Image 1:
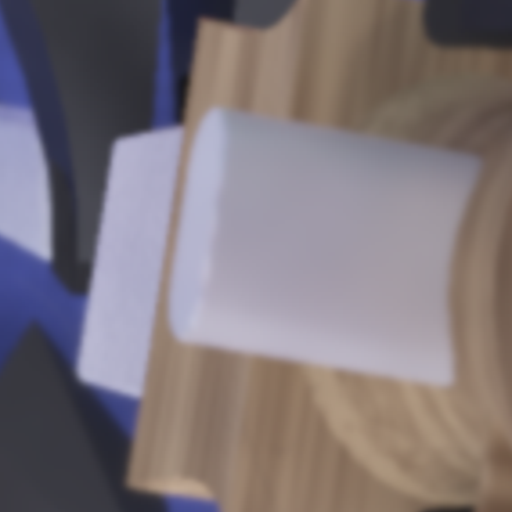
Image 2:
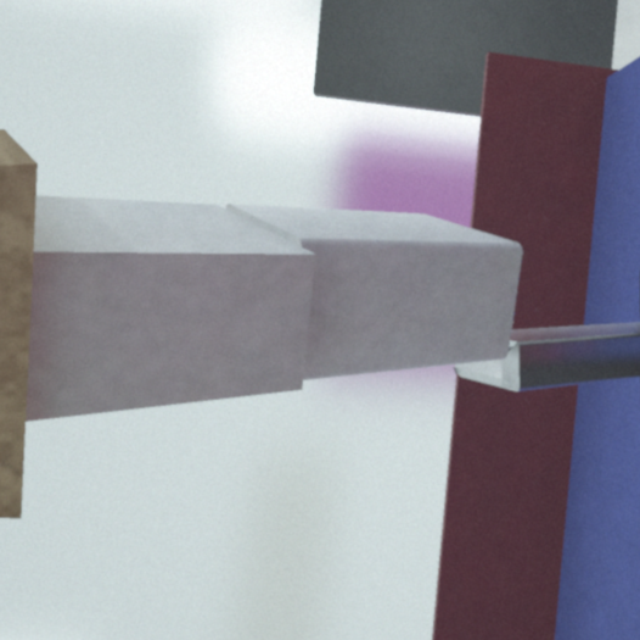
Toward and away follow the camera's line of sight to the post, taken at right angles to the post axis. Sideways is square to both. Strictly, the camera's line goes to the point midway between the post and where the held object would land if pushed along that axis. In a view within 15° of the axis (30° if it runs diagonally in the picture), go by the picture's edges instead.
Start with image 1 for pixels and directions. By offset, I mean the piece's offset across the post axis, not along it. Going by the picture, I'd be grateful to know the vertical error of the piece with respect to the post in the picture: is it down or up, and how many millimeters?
Down, 3 mm

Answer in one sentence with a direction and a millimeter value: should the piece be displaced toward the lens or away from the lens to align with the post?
It should be displaced 7 mm away from the lens.

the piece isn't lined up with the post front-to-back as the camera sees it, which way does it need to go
back, away from the camera

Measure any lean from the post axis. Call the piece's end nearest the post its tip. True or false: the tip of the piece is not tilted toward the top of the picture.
True

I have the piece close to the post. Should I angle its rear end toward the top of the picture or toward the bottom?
Bottom

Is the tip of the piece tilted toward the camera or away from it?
away

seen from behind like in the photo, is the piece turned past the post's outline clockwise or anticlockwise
clockwise

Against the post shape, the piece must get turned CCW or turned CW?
CCW
